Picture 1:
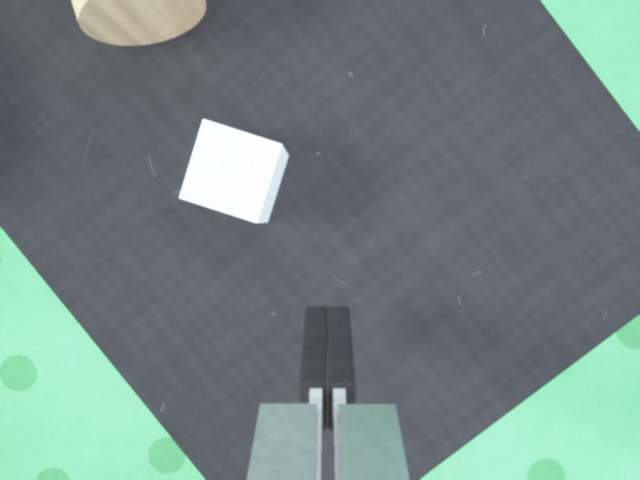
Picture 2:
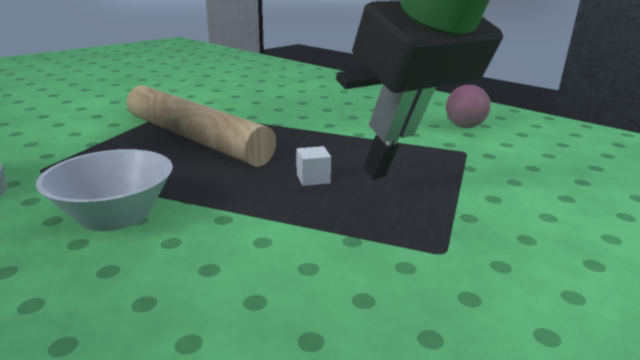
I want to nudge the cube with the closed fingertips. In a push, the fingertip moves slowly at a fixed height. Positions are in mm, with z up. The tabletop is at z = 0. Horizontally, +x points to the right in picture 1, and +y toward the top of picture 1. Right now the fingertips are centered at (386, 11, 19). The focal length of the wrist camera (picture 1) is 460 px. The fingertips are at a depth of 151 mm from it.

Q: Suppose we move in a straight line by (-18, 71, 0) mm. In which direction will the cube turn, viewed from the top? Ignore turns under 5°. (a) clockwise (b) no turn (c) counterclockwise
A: c

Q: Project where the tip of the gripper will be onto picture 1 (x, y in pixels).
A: (271, 107)
